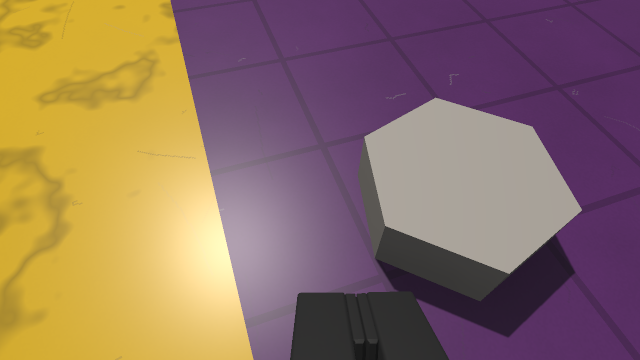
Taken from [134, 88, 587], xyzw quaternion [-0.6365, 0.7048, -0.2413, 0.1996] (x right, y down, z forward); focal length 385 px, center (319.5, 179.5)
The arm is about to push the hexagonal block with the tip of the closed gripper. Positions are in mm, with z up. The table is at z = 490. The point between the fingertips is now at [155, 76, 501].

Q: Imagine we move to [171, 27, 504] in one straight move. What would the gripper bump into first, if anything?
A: The hexagonal block

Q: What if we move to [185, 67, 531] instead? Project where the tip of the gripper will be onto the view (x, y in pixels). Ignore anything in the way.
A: [389, 134]

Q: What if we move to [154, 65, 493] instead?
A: [398, 340]
